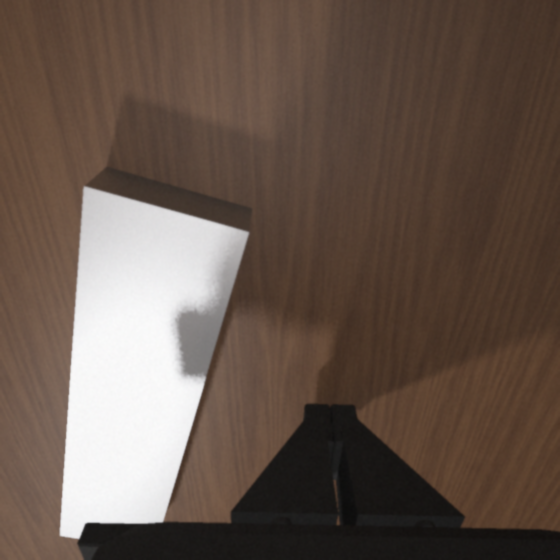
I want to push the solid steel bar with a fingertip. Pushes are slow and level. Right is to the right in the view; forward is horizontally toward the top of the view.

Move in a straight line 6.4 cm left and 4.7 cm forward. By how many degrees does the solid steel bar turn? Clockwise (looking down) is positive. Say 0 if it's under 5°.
-28
